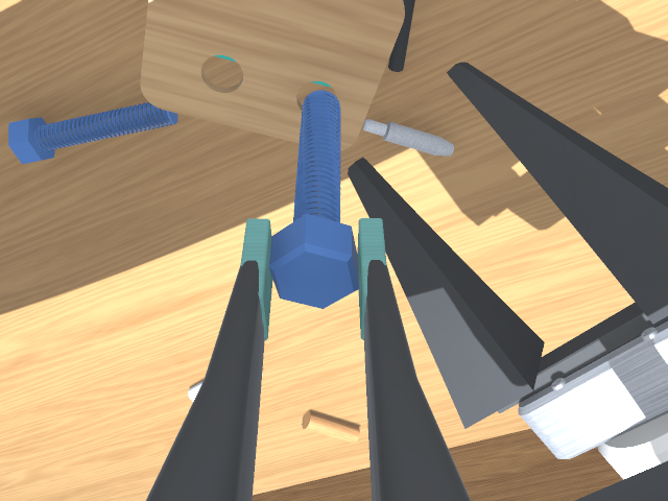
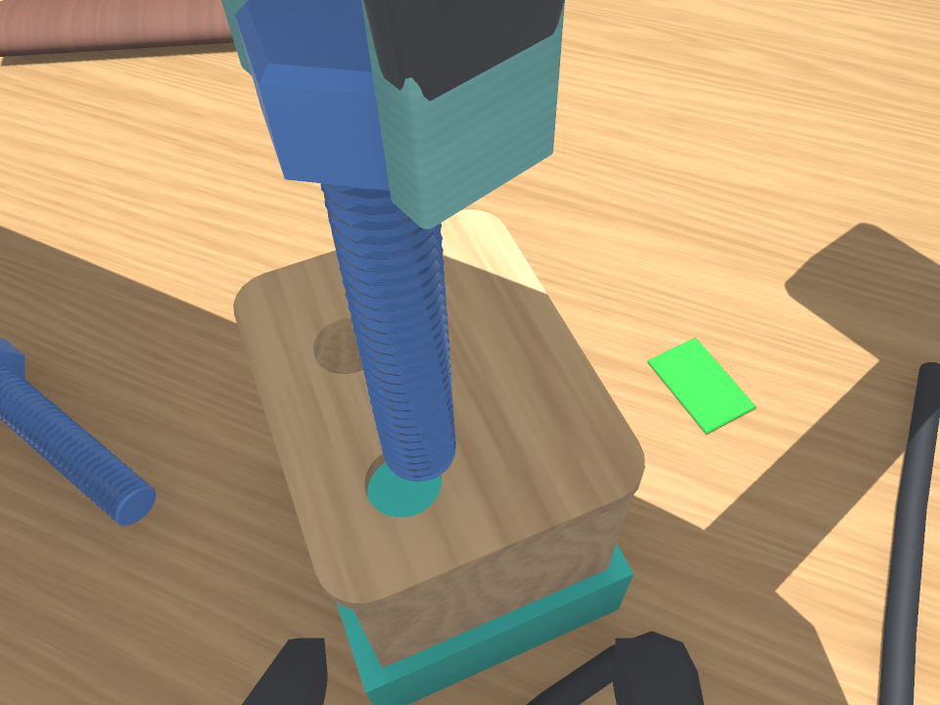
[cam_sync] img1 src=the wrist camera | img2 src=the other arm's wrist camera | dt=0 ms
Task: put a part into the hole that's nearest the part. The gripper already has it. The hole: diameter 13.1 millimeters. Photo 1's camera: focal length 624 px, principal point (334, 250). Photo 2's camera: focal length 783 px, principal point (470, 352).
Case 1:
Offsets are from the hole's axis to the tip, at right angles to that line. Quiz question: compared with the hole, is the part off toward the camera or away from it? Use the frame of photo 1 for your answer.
Toward it
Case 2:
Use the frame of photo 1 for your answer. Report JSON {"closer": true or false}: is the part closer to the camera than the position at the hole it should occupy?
{"closer": true}
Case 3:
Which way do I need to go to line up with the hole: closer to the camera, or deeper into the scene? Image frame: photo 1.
Deeper into the scene.
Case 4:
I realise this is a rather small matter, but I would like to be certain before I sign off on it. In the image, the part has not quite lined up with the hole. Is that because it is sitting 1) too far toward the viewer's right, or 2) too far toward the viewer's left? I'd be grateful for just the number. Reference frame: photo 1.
1
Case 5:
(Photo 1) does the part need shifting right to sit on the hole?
no
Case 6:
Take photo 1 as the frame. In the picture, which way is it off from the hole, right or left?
right
